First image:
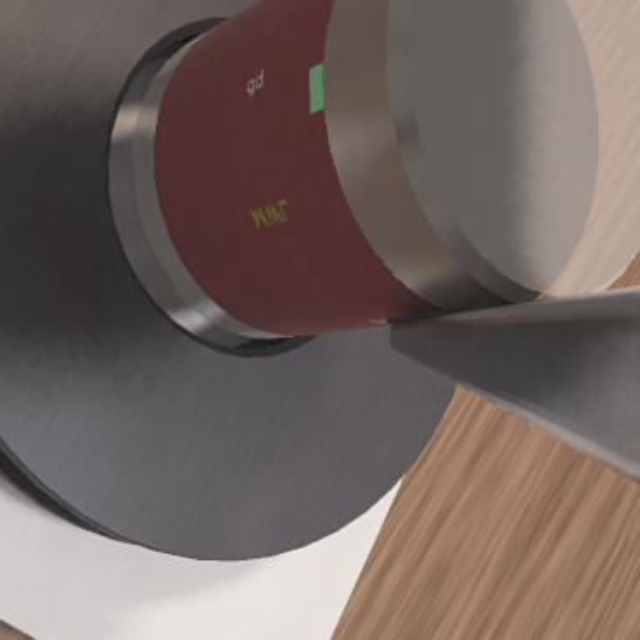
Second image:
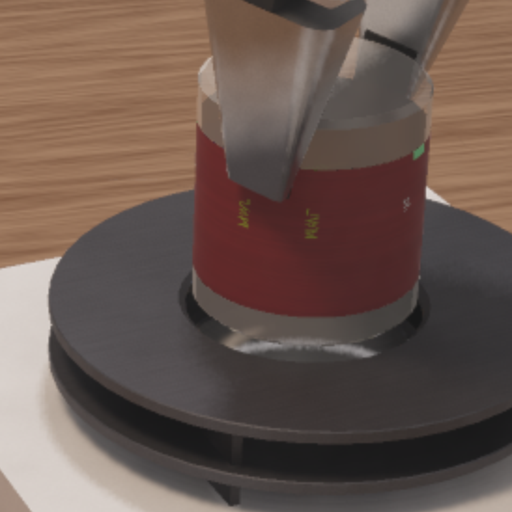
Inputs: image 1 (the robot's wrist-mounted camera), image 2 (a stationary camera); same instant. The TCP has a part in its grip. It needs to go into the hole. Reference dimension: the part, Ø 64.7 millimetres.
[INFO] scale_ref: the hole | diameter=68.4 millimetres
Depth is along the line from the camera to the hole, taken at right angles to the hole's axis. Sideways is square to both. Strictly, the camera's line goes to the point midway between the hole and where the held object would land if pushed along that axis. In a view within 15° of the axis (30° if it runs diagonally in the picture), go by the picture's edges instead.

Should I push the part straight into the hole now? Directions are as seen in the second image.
Yes. It's lined up and straight, so push it straight in.
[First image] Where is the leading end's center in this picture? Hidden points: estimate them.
[255, 187]
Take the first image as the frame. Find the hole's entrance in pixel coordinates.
[250, 189]
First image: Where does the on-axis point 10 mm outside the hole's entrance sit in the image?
[281, 179]
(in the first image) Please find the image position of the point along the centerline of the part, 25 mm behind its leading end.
[340, 159]
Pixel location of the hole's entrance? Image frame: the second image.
[304, 299]
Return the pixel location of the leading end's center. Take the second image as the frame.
[304, 294]
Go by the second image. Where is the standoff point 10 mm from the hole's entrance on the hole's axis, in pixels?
[306, 268]
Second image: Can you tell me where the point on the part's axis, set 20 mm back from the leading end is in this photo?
[307, 232]
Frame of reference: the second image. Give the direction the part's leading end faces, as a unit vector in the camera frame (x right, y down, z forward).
[-0.04, 0.90, 0.44]
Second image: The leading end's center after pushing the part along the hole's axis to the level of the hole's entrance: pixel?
[304, 299]
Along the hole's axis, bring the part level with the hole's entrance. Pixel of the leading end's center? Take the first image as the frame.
[250, 188]
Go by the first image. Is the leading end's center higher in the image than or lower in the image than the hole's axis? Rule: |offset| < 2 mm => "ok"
ok
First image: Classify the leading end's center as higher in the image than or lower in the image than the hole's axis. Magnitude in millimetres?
Higher, 0.1 mm
